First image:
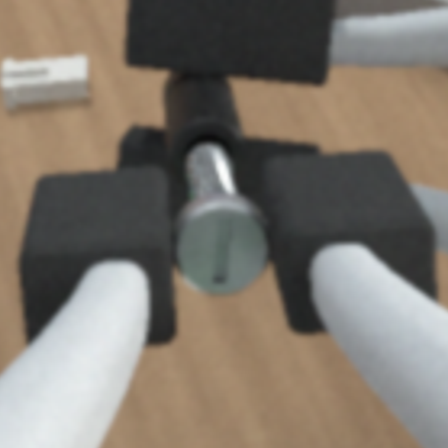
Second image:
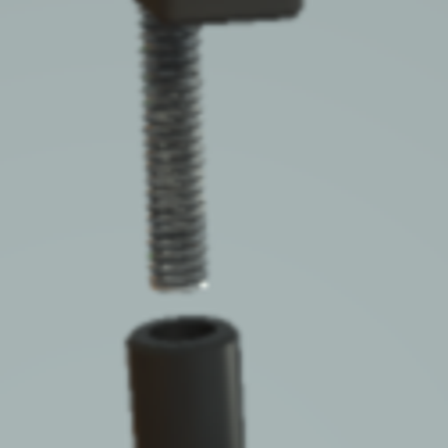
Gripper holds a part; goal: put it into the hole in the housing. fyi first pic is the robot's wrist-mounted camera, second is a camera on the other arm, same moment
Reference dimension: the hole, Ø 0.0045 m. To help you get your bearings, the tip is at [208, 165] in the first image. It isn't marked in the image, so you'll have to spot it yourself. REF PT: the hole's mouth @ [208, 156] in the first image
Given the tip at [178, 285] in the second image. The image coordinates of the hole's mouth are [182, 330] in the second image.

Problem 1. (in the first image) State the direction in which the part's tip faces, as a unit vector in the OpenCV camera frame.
[-0.03, -0.29, 0.96]

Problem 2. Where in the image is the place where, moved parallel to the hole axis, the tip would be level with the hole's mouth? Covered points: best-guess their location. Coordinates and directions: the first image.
[206, 156]

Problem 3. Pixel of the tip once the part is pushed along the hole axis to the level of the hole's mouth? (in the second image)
[181, 330]

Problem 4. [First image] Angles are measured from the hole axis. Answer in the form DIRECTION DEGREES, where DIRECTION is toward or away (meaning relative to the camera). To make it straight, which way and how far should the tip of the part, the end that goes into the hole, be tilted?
toward 2

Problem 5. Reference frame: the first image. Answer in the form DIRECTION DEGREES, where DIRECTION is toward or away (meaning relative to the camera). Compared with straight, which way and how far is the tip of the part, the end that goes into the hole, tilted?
away 2

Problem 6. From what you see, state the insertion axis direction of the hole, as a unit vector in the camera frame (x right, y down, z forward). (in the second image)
[0.07, 0.90, 0.42]

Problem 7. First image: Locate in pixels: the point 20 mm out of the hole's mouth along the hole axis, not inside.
[219, 223]

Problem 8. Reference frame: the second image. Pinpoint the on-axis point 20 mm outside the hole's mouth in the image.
[160, 5]

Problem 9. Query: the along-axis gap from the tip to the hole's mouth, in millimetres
2.9
